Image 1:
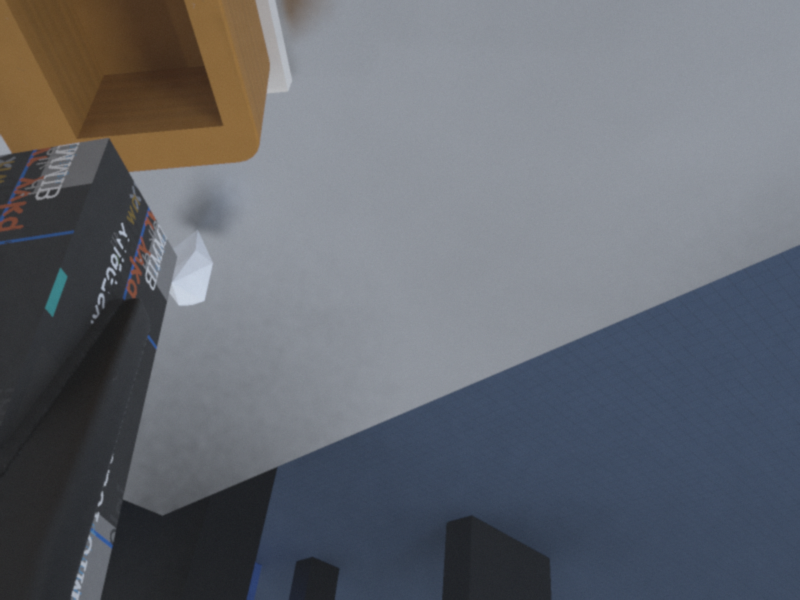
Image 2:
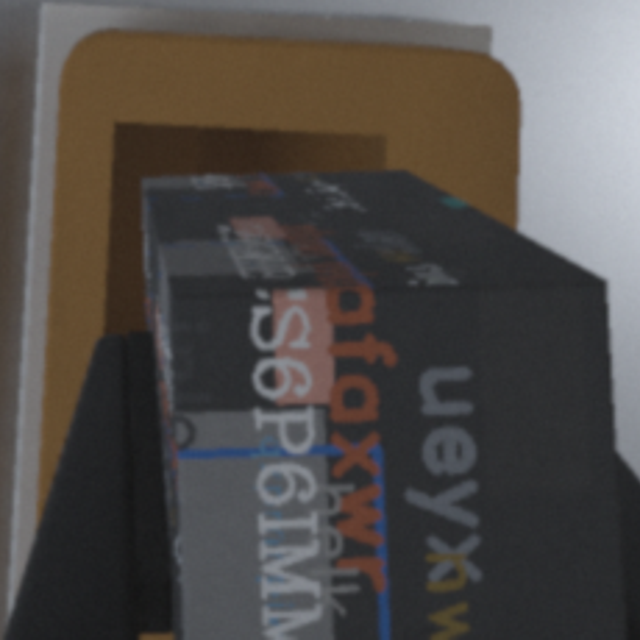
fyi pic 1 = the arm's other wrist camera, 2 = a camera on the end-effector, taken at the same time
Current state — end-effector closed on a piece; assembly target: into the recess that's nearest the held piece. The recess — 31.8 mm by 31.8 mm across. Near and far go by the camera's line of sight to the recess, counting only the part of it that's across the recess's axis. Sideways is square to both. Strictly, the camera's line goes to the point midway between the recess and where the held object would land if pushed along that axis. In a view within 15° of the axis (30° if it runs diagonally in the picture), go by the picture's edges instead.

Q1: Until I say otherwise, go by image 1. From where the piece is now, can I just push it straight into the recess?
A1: Not yet. Roll the piece 5° clockwise, as seen from its tail end. Then slide it straight in.
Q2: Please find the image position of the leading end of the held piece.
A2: (71, 212)
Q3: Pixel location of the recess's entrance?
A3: (122, 65)
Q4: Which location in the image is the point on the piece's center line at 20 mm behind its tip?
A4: (34, 308)
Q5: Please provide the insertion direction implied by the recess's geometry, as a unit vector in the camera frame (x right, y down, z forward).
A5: [-0.05, -0.76, 0.65]
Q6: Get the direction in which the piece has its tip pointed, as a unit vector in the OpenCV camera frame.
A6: [-0.05, -0.76, 0.65]
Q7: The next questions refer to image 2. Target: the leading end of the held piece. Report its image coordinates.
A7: (279, 308)
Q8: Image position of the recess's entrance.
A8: (244, 268)
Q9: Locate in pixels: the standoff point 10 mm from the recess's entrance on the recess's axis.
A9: (251, 280)
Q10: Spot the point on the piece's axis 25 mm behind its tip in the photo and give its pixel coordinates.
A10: (308, 357)
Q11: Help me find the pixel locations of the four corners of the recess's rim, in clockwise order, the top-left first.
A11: (114, 121), (387, 135), (377, 416), (99, 402)
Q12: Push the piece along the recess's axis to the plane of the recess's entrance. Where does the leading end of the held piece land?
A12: (245, 250)
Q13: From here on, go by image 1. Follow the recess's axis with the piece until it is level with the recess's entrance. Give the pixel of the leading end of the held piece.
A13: (125, 73)
